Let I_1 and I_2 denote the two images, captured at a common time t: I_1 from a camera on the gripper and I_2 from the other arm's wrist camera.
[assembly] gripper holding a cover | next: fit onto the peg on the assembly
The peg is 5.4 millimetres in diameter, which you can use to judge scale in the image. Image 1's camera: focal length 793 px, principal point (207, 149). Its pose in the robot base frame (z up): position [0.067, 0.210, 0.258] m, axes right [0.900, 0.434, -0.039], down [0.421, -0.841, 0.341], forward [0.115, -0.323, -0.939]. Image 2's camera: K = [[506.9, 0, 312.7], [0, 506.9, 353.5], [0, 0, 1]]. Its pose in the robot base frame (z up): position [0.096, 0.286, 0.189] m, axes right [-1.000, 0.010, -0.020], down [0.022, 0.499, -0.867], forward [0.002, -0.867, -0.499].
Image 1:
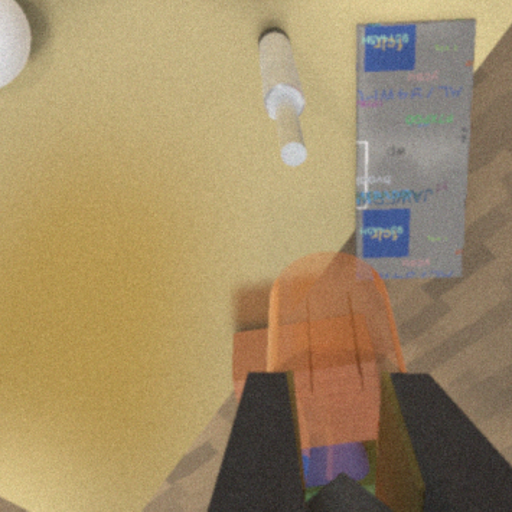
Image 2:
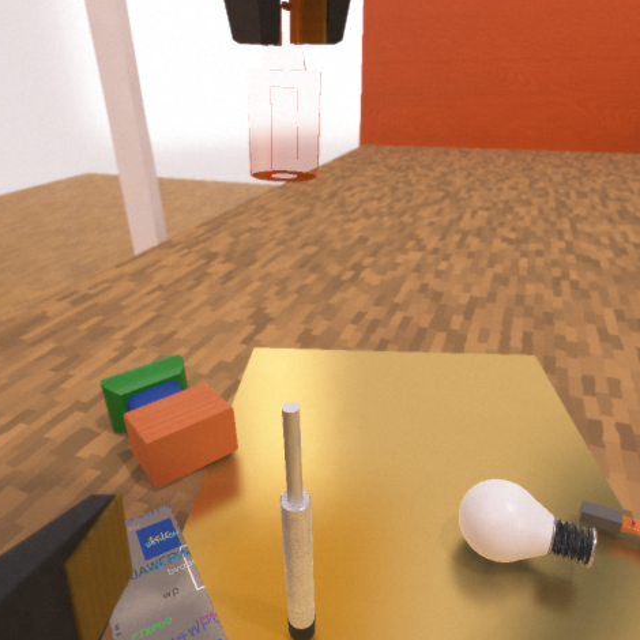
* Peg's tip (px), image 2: (290, 407)
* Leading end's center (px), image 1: (328, 303)
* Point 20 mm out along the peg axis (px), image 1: (300, 190)
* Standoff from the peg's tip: 67.0 mm
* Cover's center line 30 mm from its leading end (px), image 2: (284, 17)
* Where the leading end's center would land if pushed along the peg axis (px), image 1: (295, 137)
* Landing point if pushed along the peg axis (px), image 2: (295, 414)
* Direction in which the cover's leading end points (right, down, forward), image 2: [-0.03, 0.88, 0.48]
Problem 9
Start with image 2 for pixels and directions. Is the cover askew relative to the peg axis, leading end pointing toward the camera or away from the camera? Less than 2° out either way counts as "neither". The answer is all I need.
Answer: neither
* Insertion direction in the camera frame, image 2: [0.02, 0.87, 0.50]
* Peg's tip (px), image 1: (293, 154)
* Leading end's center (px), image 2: (284, 175)
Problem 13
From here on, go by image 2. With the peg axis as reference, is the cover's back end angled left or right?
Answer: Right
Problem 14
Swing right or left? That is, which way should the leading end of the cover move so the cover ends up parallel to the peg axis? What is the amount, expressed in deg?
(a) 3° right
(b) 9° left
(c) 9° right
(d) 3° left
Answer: a
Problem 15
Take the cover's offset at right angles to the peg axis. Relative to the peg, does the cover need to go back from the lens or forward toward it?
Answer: Back from the lens, 3.6 mm.
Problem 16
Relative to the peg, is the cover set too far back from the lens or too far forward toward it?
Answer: Too far forward toward the lens, 3.6 mm.
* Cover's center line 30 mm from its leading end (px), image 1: (344, 464)
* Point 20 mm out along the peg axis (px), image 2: (287, 349)
